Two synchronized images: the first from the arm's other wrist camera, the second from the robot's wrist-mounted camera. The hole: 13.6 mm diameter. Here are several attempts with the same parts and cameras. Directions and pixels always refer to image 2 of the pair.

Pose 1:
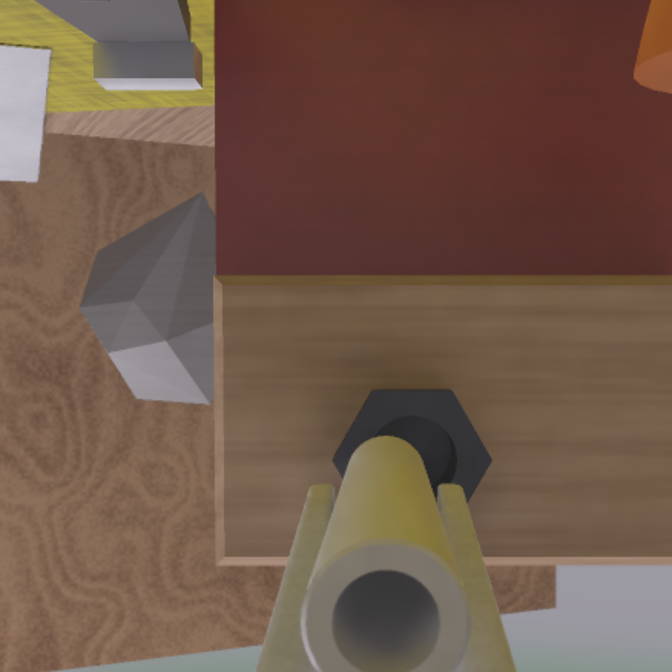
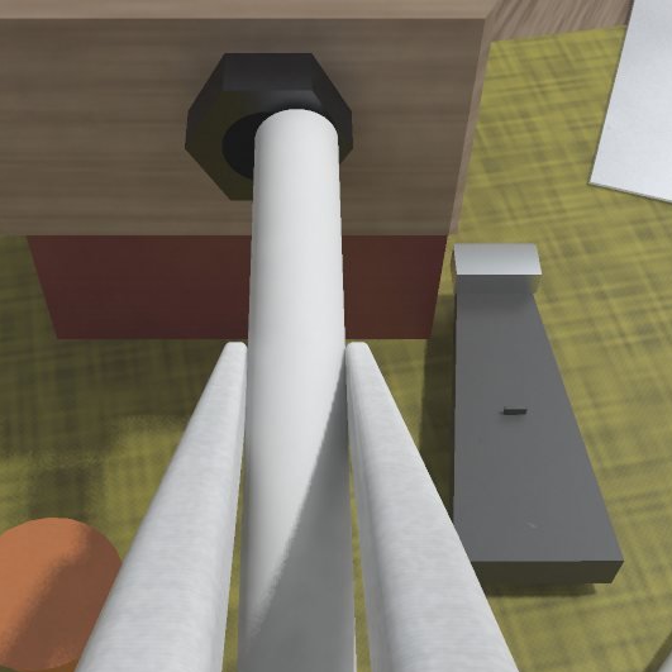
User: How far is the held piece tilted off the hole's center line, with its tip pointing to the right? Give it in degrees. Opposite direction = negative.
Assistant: 0

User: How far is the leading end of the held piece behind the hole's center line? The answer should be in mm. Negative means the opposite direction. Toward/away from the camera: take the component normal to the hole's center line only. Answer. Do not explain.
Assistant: -2

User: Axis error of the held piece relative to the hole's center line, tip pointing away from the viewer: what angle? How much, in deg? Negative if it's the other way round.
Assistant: 0

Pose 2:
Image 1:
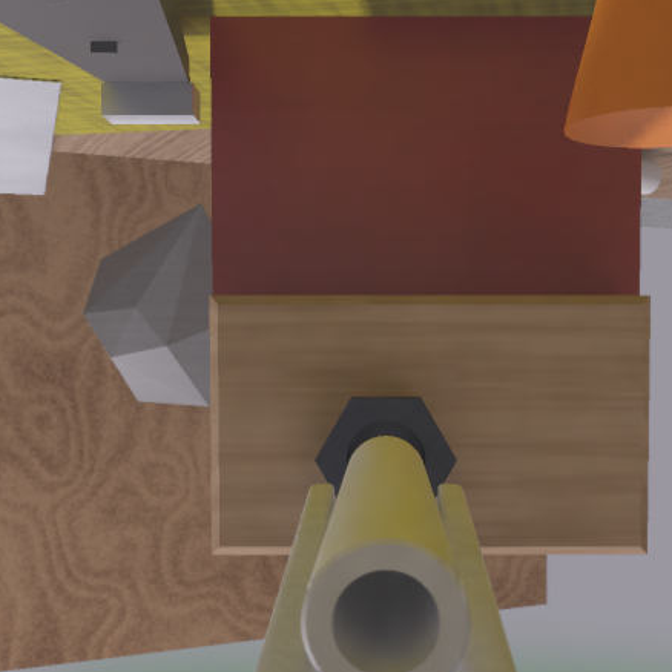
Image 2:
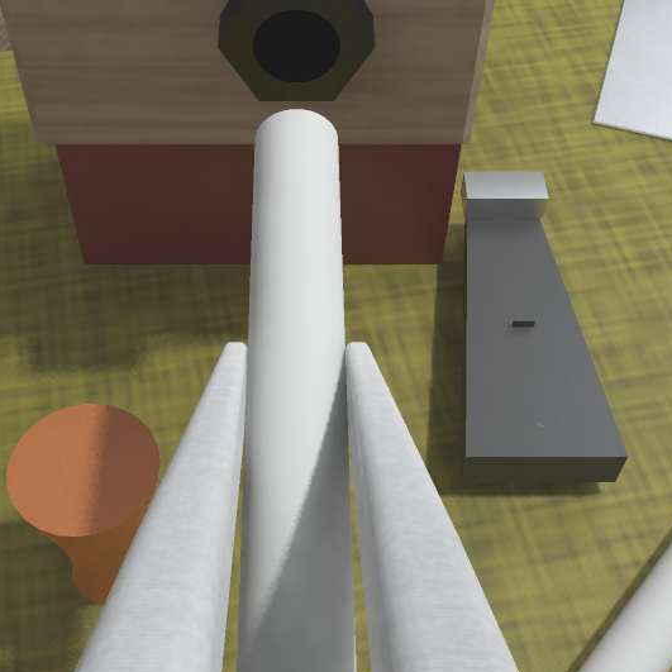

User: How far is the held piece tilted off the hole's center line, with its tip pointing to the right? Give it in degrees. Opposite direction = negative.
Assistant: 0

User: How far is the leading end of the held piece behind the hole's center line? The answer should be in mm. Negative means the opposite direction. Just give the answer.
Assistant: 0

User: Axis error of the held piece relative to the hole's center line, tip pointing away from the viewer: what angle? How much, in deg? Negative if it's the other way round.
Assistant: 0

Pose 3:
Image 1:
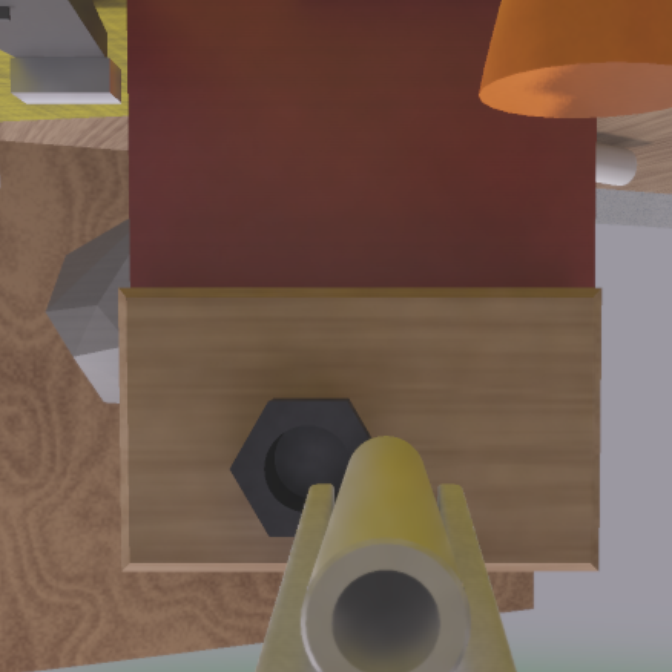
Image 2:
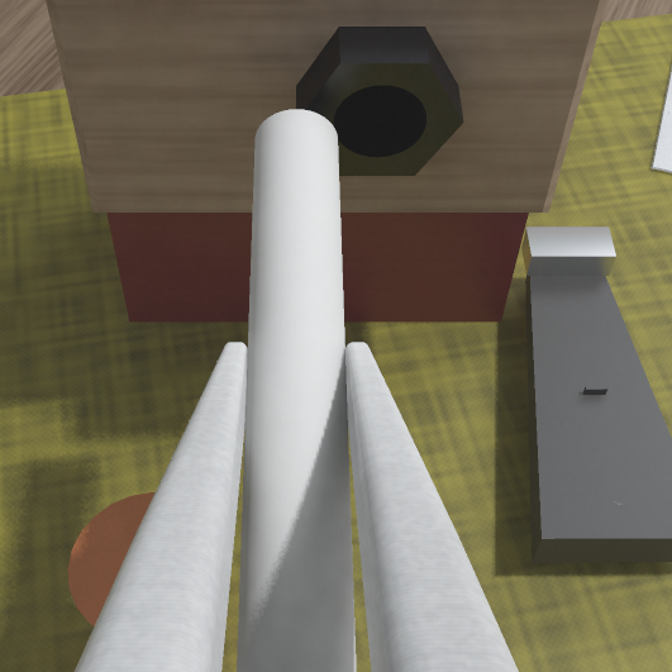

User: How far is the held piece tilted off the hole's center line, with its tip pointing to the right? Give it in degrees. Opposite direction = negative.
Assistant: 0

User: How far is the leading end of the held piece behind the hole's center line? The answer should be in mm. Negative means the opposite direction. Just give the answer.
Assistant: -1

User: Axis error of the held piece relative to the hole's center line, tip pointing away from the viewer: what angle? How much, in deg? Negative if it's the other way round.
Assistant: 0

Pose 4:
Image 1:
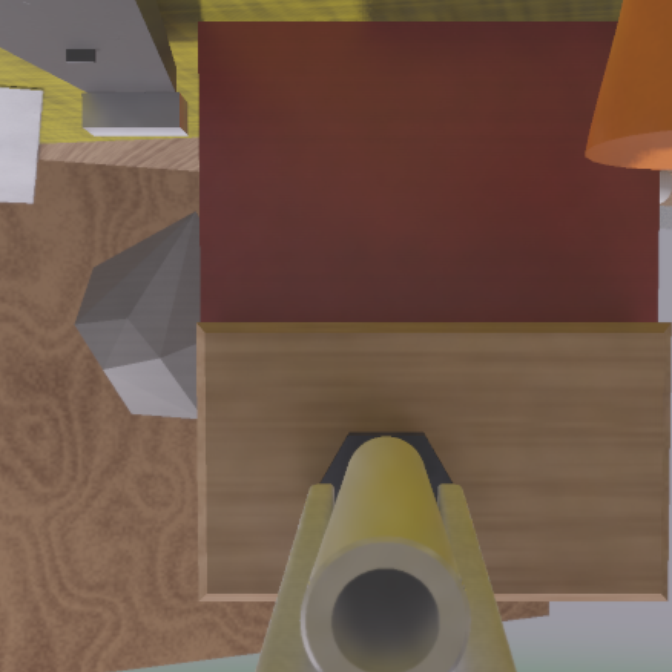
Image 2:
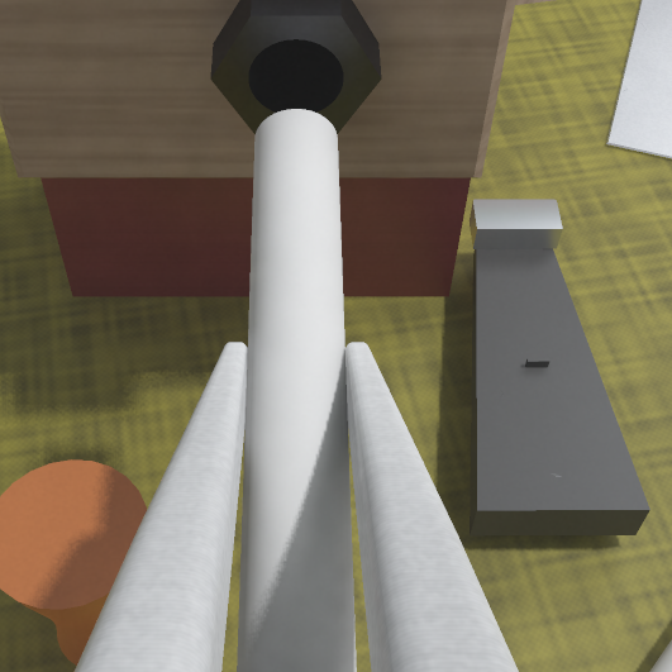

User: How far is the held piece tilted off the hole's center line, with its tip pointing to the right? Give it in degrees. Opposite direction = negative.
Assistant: 0

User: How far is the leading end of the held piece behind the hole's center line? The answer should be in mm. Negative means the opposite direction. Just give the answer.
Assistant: 5

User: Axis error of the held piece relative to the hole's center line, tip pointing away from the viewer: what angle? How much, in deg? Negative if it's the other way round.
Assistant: 0

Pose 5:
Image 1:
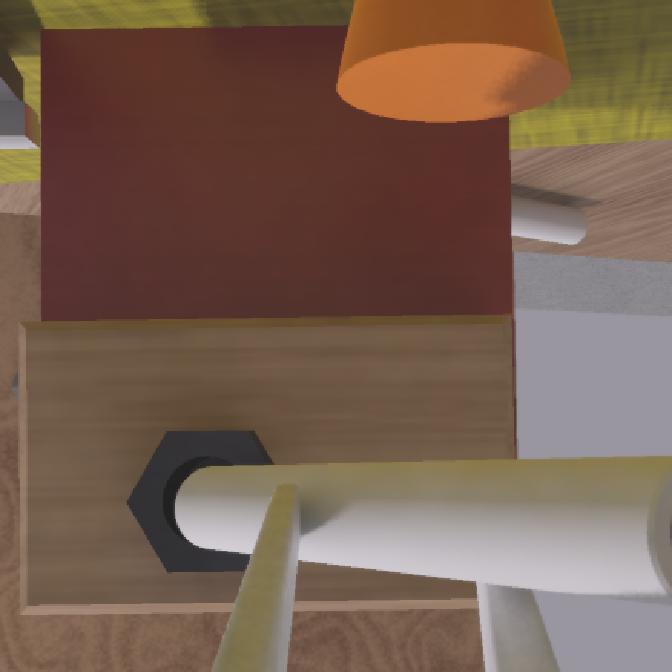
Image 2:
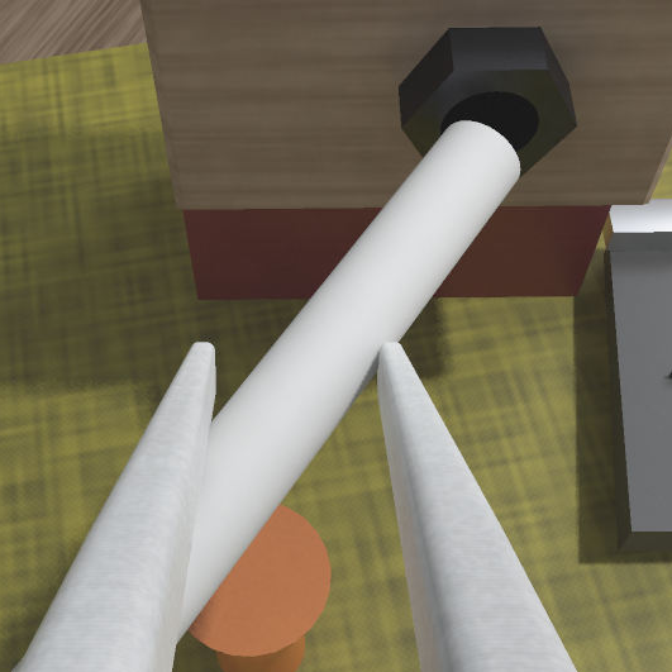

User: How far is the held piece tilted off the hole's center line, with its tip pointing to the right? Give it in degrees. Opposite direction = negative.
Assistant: 34

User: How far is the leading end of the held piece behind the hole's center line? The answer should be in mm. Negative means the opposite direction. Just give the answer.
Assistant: -1
